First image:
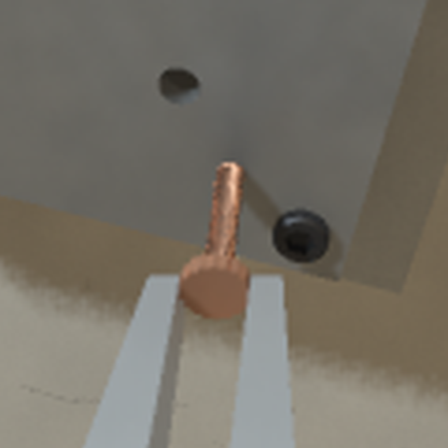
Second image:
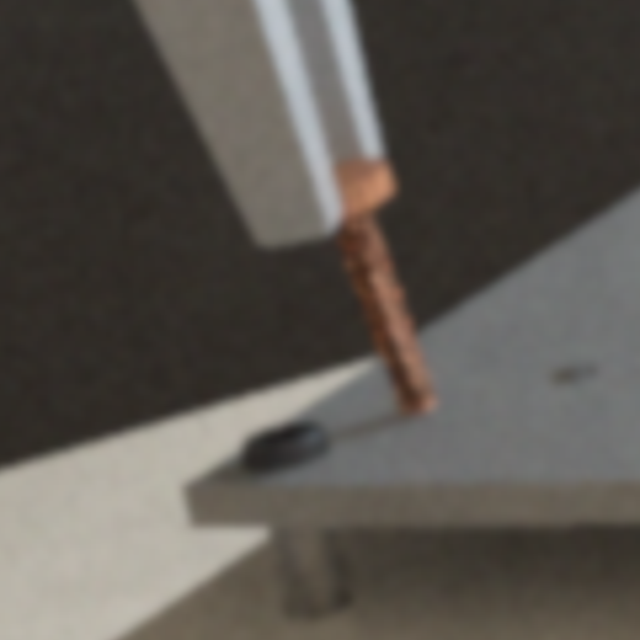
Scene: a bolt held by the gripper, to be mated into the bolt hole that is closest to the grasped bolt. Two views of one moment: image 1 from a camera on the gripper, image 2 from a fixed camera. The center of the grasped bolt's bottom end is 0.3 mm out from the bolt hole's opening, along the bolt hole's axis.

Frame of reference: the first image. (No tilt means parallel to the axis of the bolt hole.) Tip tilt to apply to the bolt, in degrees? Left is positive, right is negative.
-6°
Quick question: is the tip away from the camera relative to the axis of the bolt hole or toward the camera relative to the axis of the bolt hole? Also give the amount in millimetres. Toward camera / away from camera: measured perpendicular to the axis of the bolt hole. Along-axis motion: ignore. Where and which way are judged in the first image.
away, 8.0 mm
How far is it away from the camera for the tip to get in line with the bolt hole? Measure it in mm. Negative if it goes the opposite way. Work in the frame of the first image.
-8.0
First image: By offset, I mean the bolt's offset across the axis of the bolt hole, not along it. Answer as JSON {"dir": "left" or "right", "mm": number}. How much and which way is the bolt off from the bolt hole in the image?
{"dir": "right", "mm": 8.1}
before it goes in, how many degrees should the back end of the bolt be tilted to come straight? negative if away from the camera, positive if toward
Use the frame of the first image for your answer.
+4°
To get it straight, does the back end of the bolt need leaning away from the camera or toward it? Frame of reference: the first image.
Toward the camera
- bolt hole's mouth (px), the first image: (179, 86)
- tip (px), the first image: (230, 172)
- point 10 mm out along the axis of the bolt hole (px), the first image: (159, 136)
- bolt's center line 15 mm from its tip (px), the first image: (218, 265)
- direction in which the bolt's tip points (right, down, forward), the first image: [0.01, -0.67, 0.74]
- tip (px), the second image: (418, 407)
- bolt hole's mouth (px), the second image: (569, 374)
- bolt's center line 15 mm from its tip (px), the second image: (355, 228)
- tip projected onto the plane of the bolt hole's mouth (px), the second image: (419, 411)
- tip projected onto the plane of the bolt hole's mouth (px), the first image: (231, 170)
